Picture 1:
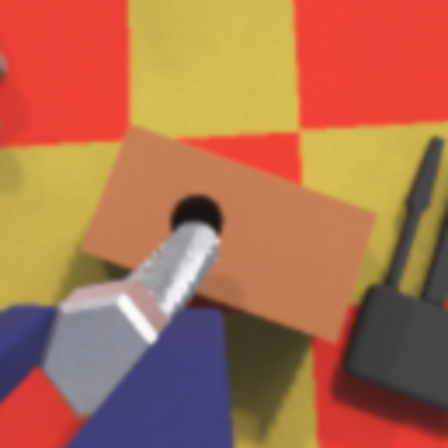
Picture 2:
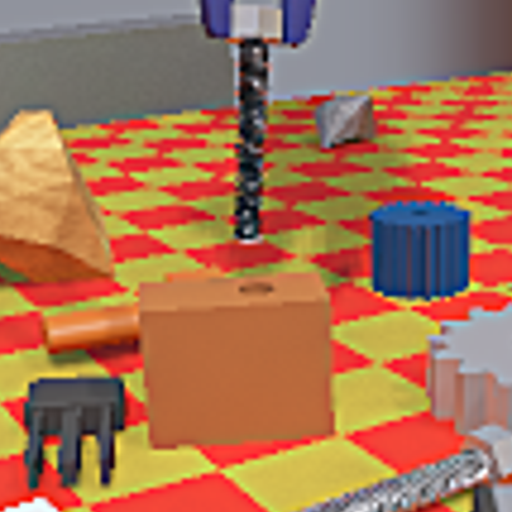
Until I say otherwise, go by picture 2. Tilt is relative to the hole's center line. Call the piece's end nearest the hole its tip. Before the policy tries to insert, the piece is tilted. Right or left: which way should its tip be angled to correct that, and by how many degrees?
Right, 4.2 degrees
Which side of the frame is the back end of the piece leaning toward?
Right
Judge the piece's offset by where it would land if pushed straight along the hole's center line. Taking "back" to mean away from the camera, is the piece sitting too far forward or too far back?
too far back
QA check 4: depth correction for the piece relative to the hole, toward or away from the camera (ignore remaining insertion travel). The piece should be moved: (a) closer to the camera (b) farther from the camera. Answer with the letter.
a
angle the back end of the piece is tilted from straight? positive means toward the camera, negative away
-16.0°
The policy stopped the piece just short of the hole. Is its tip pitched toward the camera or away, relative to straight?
Its tip is pitched toward the camera.
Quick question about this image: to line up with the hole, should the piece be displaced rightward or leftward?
It should be displaced rightward.
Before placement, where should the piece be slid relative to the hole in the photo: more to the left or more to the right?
It should be slid more to the right.
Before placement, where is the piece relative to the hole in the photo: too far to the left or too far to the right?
It's too far to the left.
